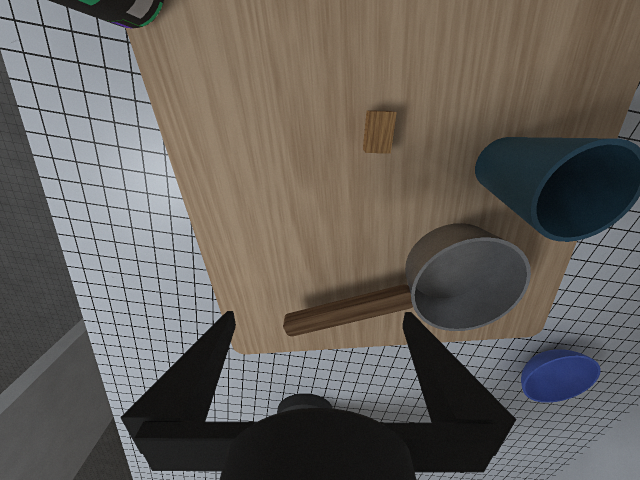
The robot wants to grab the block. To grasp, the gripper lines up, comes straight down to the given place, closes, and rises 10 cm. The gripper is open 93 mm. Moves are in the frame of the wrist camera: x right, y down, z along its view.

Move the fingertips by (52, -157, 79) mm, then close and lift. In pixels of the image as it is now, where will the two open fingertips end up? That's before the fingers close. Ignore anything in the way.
(325, 104) and (436, 105)

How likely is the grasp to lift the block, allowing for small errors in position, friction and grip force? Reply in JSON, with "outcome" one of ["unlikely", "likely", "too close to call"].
{"outcome": "too close to call"}
